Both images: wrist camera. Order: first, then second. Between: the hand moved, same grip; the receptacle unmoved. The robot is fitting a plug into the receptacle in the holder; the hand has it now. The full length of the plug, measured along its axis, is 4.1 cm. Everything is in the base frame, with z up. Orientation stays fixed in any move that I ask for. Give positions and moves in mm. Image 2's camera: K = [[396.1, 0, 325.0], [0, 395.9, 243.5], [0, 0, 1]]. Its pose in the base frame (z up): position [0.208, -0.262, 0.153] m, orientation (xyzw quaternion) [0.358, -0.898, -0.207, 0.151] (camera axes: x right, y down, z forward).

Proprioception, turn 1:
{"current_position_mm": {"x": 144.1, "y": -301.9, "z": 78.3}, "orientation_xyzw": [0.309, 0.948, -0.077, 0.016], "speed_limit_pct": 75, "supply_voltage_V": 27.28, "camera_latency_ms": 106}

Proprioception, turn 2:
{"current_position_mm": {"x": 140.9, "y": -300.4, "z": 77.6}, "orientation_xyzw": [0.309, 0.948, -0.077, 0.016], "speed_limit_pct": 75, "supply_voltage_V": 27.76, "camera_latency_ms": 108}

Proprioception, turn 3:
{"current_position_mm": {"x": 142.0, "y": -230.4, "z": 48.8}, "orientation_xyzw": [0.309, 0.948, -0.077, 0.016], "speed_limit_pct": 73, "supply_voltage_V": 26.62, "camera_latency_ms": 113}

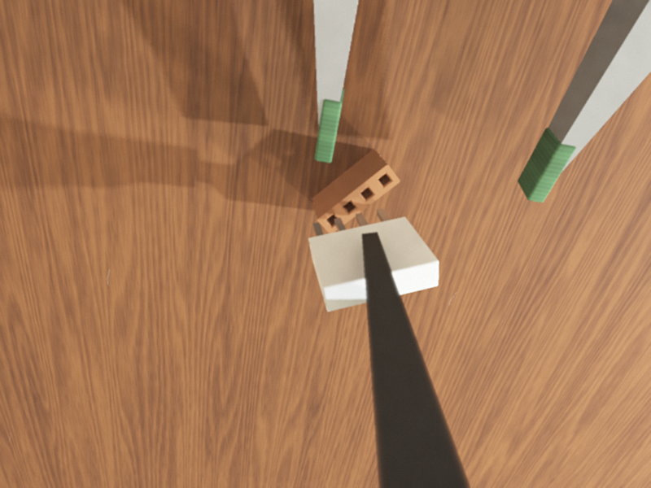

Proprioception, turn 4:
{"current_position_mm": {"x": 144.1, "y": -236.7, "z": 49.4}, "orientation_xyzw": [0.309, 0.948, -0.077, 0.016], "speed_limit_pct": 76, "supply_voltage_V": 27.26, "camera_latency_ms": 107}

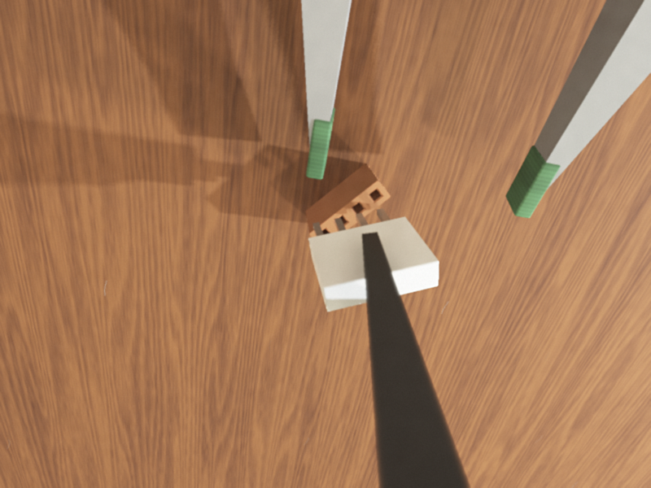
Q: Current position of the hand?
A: {"x": 144.1, "y": -236.7, "z": 49.4}
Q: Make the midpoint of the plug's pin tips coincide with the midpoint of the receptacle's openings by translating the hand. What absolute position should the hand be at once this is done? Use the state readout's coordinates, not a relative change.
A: {"x": 143.2, "y": -237.3, "z": 46.3}
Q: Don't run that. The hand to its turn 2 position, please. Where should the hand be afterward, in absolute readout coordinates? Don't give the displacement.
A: {"x": 140.9, "y": -300.4, "z": 77.6}
